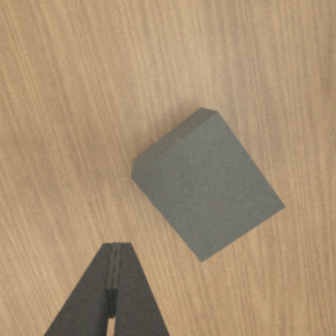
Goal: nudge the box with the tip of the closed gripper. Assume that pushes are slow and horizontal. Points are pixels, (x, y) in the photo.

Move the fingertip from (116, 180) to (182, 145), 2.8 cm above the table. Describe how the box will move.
It slides, and turns clockwise by about 40° (seen from above).
